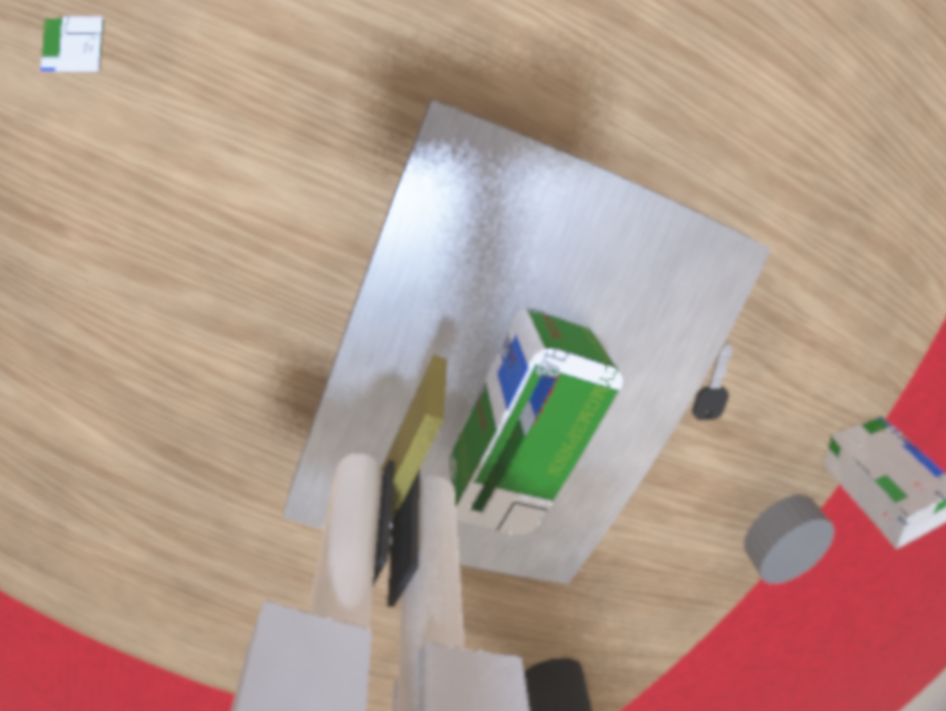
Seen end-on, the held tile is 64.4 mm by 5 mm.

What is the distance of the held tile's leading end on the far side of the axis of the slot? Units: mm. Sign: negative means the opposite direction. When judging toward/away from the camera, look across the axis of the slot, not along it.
-19

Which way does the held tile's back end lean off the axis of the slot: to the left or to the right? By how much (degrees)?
5° left

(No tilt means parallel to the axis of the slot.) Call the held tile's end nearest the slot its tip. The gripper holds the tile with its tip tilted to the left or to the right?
The tip is tilted to the right.

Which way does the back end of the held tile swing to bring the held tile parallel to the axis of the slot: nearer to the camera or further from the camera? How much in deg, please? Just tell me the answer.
1° further
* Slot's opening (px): (510, 450)
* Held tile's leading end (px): (404, 434)
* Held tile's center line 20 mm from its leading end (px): (398, 470)
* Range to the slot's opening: 21.9 cm
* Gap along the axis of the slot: 8 mm
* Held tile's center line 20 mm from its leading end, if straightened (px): (403, 471)
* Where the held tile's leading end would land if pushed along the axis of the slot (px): (404, 420)
